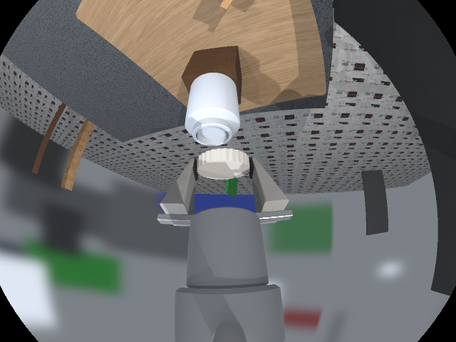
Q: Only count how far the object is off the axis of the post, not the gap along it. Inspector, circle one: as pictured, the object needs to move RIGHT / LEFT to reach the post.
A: Left
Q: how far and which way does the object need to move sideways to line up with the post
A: 12.1 mm left
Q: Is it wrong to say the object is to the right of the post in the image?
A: No
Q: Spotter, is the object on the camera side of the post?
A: Yes
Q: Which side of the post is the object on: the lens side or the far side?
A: the lens side
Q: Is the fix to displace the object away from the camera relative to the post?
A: Yes
